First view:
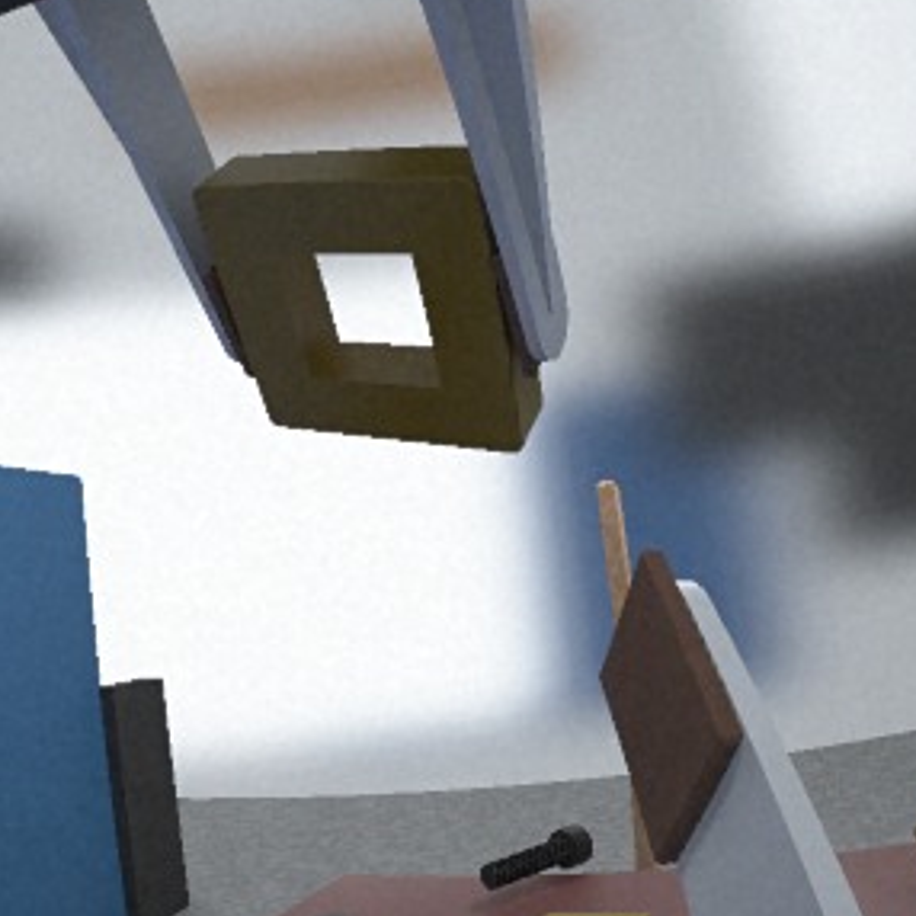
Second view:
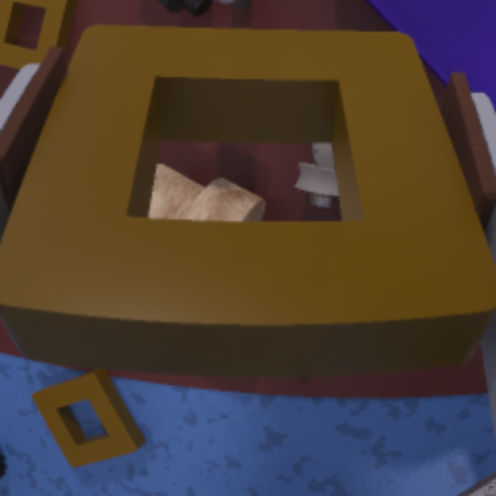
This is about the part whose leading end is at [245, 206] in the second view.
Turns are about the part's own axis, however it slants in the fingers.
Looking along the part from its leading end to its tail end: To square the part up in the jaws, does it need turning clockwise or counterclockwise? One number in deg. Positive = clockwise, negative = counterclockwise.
-5
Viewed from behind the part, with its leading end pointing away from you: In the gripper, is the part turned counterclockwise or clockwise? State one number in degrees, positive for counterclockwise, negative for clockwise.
5
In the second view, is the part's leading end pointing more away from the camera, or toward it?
away
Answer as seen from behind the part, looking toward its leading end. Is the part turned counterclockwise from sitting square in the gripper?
yes
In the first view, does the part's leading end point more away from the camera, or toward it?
toward
